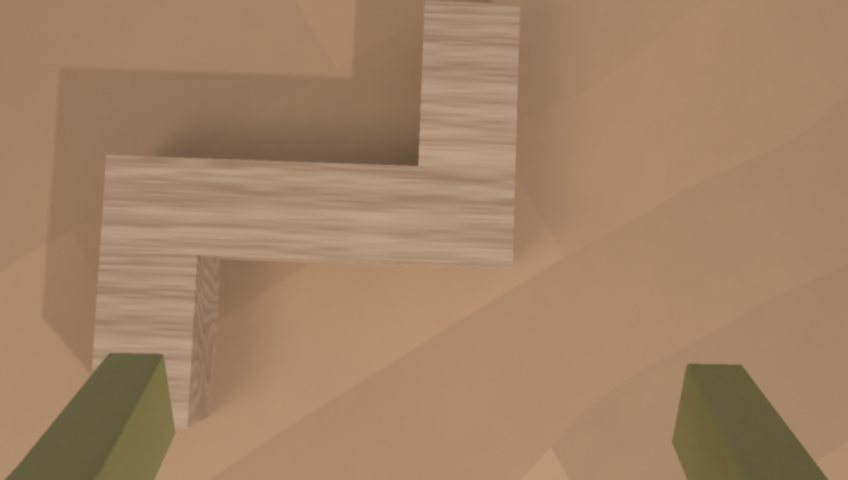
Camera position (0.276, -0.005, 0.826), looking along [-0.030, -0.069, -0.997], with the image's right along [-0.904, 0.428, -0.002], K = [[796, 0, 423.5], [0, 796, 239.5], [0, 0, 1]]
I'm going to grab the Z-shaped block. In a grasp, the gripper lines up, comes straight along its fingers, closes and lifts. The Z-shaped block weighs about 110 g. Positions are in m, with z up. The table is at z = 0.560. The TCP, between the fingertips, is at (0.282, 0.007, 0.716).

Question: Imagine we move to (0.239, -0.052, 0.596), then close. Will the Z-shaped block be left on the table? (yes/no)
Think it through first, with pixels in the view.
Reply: Open fingertips: (352, 99) and (590, 103)
Their height above the table: 0.036 m
Way in: clear.
Between the pads: nothing. They close 0.006 m short of it.
Answer: yes

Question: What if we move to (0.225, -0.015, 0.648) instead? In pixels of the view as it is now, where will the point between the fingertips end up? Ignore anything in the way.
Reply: (610, 165)

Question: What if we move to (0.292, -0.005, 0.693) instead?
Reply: (339, 343)

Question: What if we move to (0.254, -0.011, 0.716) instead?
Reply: (546, 199)

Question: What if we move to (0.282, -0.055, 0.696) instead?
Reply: (266, 47)

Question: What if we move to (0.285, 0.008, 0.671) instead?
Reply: (411, 381)
